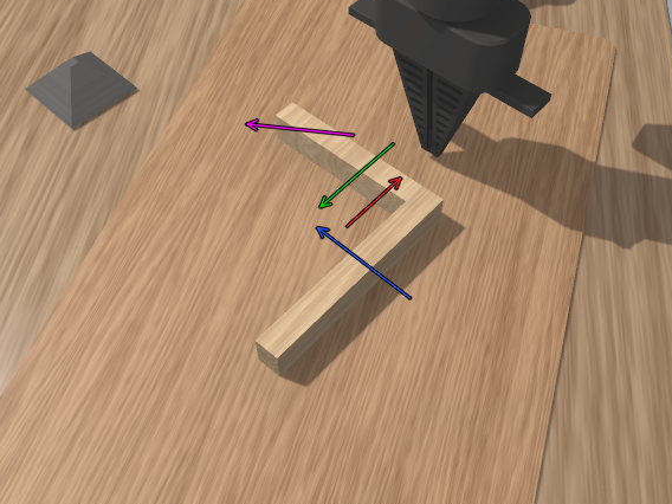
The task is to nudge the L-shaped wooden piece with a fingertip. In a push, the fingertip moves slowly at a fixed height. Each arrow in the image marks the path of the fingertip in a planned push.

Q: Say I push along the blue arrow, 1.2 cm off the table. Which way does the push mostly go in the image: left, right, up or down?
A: left

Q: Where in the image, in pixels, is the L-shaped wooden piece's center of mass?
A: (351, 223)

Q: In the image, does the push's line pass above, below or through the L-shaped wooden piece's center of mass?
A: Below it

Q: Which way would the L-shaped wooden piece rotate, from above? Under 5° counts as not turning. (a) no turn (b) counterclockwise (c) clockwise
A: c
